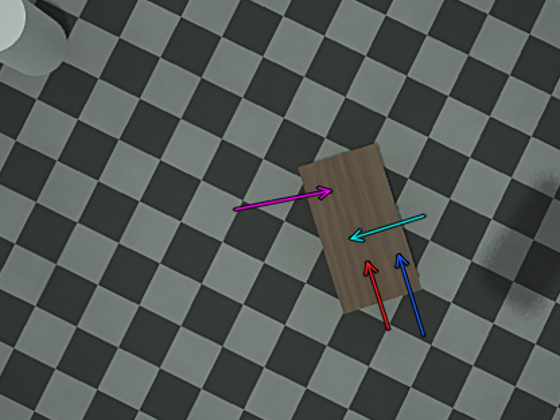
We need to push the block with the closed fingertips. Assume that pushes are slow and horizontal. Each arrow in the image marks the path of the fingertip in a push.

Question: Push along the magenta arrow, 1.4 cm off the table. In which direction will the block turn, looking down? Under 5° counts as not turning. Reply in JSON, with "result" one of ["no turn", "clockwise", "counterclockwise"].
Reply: {"result": "clockwise"}
